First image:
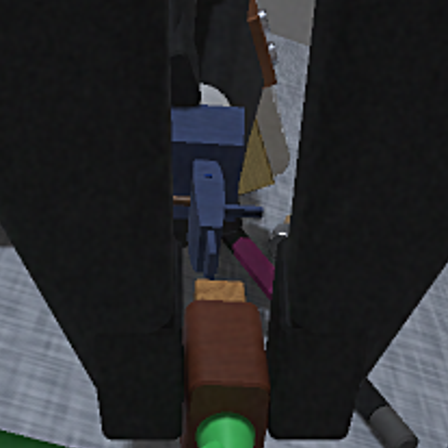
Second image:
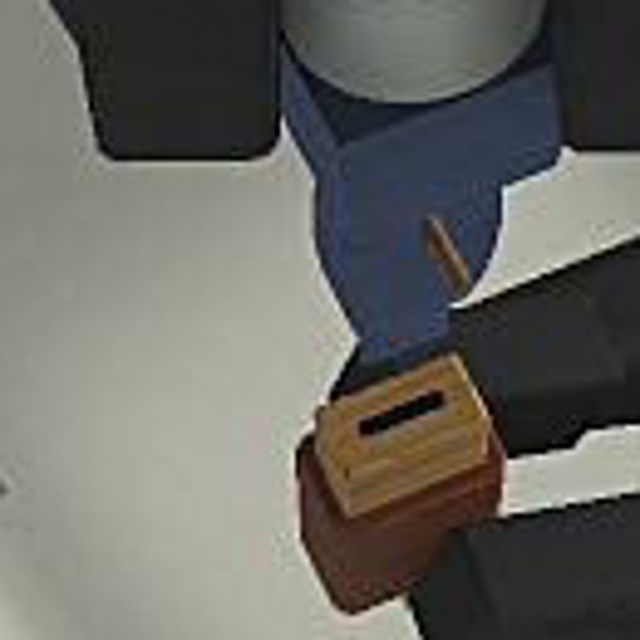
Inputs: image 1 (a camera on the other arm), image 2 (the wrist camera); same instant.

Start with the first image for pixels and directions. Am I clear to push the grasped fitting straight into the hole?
Yes. It's lined up and straight, so slide it straight in.
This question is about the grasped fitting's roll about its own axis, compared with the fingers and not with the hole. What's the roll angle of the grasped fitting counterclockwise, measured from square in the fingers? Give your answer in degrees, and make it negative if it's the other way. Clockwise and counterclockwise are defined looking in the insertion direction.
23
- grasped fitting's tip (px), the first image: x=211, y=273
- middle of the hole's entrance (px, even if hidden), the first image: x=215, y=317
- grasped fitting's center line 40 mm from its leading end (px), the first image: x=199, y=148
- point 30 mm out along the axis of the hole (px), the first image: x=205, y=208
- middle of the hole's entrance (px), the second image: x=401, y=413
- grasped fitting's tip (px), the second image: x=403, y=343
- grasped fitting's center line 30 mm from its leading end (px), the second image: x=409, y=103
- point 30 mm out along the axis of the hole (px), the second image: x=408, y=201
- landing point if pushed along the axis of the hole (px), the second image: x=401, y=414
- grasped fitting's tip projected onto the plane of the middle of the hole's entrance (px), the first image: x=214, y=318
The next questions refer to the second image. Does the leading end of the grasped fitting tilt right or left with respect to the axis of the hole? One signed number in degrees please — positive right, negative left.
0
